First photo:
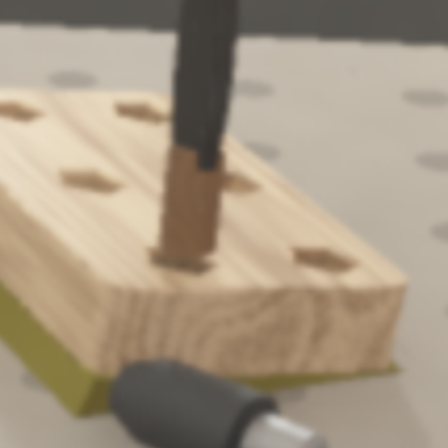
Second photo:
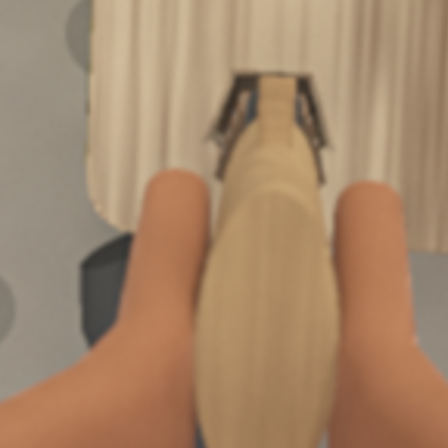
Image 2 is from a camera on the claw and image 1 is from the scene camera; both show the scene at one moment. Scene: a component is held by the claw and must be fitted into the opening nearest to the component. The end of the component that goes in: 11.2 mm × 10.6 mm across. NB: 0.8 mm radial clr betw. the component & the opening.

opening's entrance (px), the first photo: (180, 260)
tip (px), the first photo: (184, 252)
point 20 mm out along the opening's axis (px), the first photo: (200, 154)
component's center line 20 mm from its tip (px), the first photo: (196, 140)
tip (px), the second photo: (271, 136)
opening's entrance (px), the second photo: (269, 126)
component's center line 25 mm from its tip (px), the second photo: (270, 171)
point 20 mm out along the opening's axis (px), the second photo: (266, 188)
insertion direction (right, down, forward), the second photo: [0.05, -0.10, 0.99]
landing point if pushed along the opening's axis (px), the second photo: (271, 131)
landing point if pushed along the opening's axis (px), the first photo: (183, 261)
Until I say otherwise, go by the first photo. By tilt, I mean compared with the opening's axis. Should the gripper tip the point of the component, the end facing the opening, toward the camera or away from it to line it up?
Away from it
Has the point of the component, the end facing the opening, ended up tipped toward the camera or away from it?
Toward the camera
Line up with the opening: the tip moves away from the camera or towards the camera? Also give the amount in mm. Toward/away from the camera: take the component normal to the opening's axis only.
0.4 mm away
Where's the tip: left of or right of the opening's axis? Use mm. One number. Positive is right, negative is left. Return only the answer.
0.5
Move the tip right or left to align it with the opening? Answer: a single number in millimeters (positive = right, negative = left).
-0.5
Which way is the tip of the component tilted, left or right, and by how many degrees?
Right, 5 degrees
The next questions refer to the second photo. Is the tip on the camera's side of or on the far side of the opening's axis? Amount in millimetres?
0.6 mm to the far side
